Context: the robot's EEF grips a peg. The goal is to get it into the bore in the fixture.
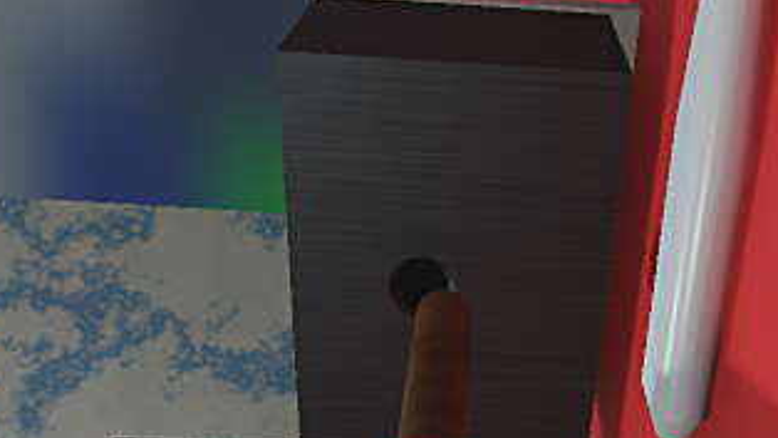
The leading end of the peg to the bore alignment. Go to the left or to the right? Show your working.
Tip at (444,316), bore at (421,287)
Gap along the axis ≈ 11.4 mm
Pushed straight in, it lands at (447,289)
Its miss has a component of 25.8 px to the right
Scale that way ≈ 5.66 px/mm
Offset = 25.8 / 5.66 = 4.6 mm
Final answer: left
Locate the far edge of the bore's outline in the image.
(418,313)
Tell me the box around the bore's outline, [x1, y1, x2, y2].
[394, 261, 449, 313]
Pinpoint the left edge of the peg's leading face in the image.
(416,312)
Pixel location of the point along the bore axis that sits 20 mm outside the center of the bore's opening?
(414,337)
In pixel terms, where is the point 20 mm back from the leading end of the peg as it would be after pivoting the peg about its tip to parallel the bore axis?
(439,370)
